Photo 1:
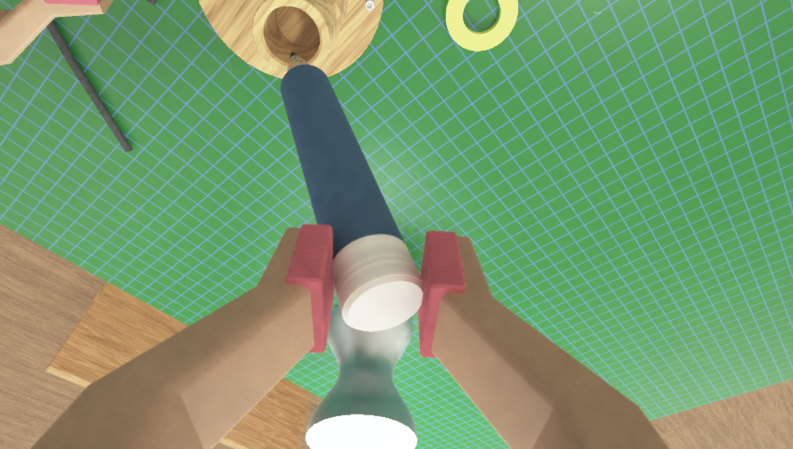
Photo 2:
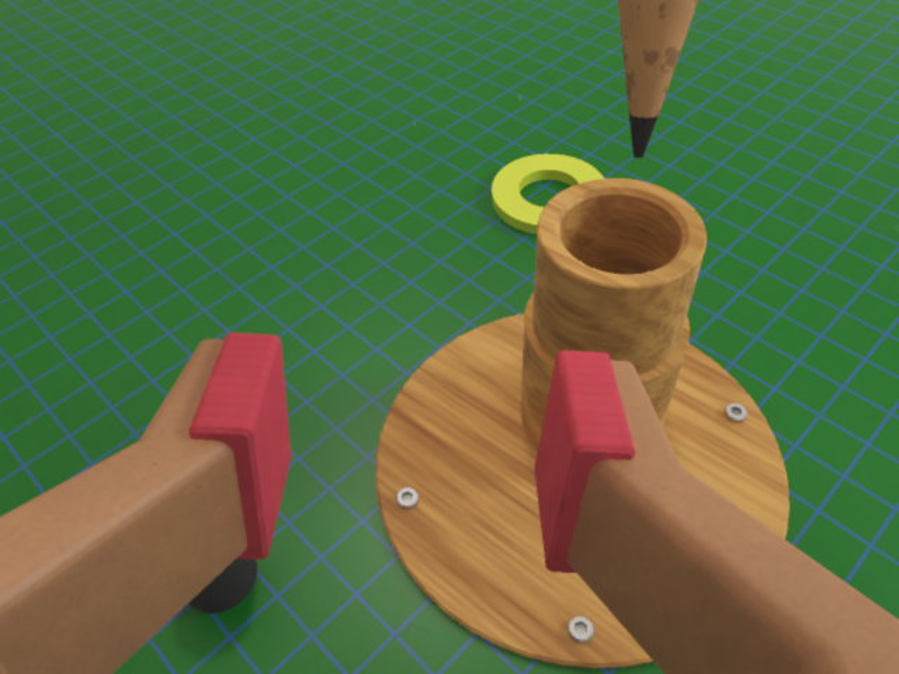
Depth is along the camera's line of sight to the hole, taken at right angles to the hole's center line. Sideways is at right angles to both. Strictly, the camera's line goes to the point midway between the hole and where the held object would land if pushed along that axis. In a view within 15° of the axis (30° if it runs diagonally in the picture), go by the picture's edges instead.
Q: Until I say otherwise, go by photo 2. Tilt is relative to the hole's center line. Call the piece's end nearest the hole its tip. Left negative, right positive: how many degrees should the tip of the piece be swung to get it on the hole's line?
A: -3°
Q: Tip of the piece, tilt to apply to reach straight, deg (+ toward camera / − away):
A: -19°
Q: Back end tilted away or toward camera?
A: away
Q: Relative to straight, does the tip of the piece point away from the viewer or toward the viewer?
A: toward
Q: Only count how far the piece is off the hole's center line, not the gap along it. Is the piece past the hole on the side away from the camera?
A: Yes
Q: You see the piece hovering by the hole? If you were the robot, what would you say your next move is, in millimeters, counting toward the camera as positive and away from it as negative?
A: +4 mm
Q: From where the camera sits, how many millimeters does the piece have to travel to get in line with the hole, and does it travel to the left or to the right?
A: 1 mm, to the left
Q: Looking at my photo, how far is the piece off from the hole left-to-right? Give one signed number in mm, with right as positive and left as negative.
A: +1 mm
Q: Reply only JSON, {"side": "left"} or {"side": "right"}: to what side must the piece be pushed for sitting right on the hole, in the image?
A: {"side": "left"}
